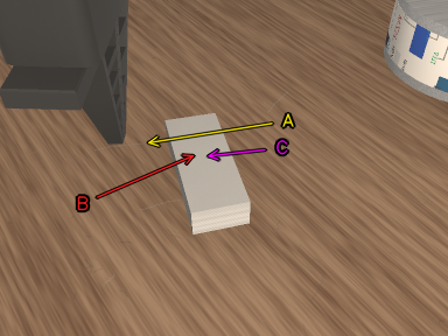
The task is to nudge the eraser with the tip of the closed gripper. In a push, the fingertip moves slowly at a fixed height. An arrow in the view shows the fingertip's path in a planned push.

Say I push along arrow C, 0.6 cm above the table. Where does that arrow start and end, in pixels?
From (265, 149) to (208, 155)

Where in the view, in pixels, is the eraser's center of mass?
(204, 169)

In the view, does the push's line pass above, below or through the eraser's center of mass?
Above it

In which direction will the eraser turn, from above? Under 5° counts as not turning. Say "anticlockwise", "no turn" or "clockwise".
anticlockwise
